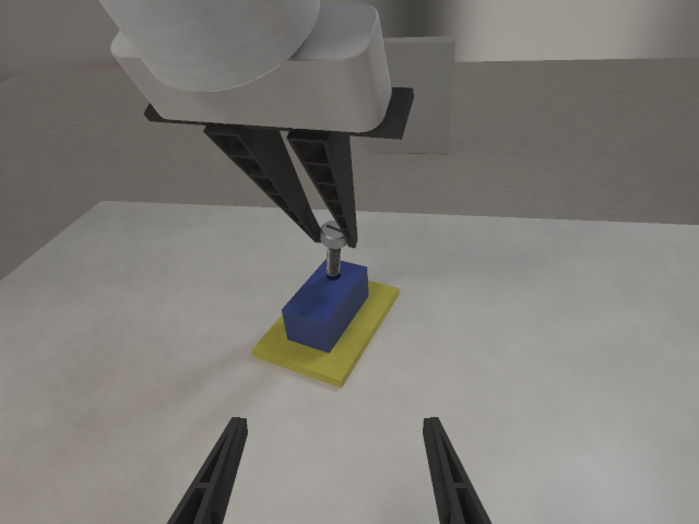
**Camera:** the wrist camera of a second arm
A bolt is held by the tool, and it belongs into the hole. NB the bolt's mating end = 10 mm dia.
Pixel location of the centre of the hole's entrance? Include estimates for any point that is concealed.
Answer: (333, 275)
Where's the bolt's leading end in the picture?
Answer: (332, 271)
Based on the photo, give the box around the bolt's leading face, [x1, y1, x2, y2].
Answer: [326, 266, 339, 276]
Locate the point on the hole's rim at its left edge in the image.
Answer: (325, 276)
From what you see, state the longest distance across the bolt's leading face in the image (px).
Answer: 13 px
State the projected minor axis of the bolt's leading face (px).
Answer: 10 px
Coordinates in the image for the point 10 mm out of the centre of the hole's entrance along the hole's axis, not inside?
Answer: (332, 264)
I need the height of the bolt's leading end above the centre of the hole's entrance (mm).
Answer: 5.2 mm
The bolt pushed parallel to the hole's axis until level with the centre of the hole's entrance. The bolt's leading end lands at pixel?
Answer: (333, 277)
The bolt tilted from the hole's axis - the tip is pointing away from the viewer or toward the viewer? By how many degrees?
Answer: Away, 11°
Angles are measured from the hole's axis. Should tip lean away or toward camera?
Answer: toward
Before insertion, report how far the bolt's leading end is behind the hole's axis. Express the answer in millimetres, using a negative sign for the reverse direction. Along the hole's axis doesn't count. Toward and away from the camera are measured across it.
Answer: -1.5
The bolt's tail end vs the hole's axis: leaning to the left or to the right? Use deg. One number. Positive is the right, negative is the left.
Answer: 6
